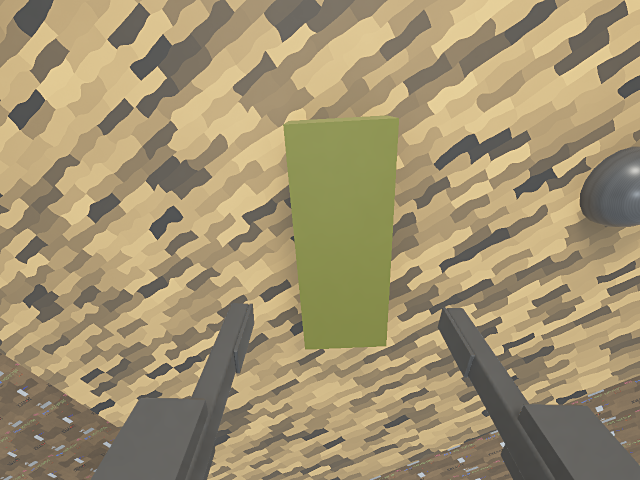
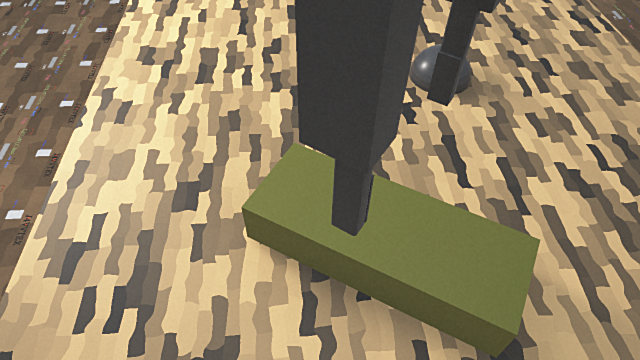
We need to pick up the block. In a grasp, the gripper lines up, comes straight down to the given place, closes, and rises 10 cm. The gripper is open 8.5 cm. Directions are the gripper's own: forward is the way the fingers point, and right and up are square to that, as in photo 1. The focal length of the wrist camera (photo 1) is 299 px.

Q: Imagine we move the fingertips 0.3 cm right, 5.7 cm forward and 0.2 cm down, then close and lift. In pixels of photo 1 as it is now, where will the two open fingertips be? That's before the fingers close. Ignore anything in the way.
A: [276, 257] and [410, 261]

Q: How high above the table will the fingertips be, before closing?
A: 3.5 cm

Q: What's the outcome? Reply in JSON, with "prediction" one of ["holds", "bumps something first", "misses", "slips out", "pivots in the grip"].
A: {"prediction": "misses"}

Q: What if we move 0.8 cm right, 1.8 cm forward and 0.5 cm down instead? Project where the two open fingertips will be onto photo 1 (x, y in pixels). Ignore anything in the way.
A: [276, 298] and [440, 301]

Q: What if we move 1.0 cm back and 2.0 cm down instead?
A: [252, 363] and [439, 366]

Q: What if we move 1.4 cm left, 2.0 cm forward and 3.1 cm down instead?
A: [240, 334] and [391, 337]

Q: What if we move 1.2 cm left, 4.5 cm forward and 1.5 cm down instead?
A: [250, 284] and [388, 287]

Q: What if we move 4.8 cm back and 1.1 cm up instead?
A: [219, 388] and [506, 393]

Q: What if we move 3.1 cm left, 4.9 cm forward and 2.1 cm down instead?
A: [222, 288] and [356, 291]

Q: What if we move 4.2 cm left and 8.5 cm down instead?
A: [190, 430] and [338, 432]

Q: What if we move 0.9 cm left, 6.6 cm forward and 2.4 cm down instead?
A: [261, 279] and [384, 281]
